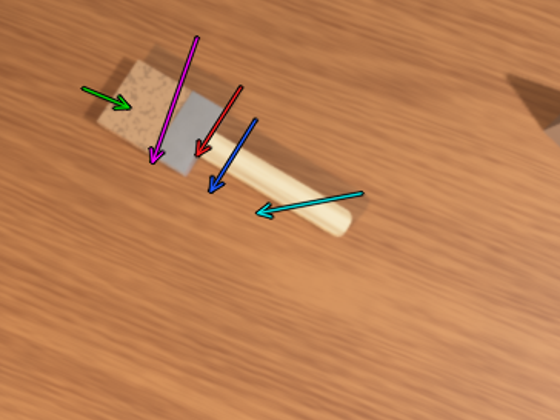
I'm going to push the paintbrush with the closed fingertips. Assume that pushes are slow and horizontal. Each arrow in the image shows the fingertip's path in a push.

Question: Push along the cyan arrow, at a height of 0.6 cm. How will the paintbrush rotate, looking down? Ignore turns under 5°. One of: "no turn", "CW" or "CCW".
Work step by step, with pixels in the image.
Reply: The push goes from (361, 193) to (258, 213).
In the image, it goes mostly left.
The center of mass is at (205, 143).
The push's line passes below the center of mass.
Pushing left, below the center of mass, turns it clockwise.
Answer: CW
